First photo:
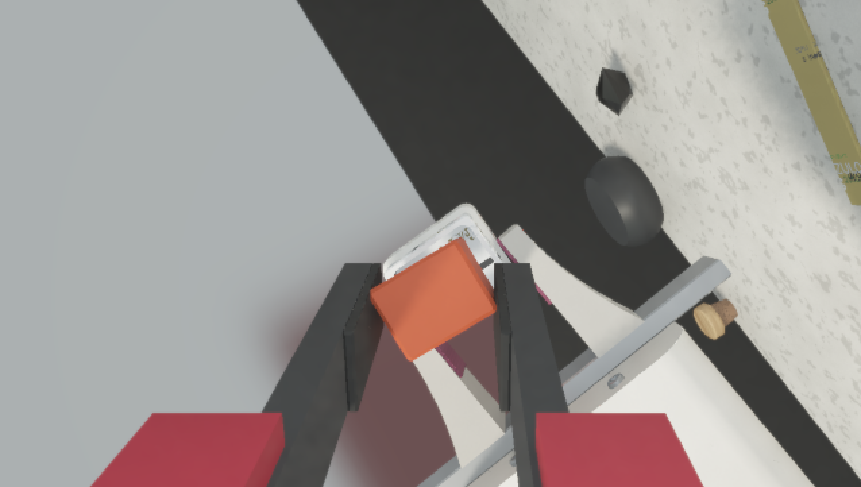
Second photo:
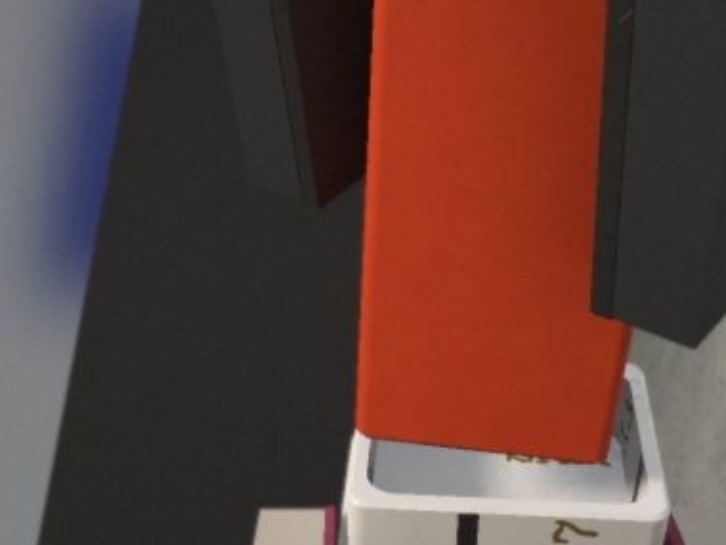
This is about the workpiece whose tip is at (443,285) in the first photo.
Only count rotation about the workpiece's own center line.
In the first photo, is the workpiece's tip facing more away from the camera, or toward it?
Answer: Away
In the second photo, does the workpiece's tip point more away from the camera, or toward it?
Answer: Away
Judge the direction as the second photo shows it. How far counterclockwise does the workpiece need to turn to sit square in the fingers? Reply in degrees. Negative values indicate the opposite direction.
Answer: -31.1
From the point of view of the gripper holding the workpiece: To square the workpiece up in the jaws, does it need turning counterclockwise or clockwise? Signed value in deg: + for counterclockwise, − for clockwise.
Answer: -31.1
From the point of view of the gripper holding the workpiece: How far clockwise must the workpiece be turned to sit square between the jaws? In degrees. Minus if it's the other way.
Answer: 31.1
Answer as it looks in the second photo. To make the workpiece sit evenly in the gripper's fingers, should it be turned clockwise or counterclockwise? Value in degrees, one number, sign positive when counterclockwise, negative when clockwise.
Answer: -31.1
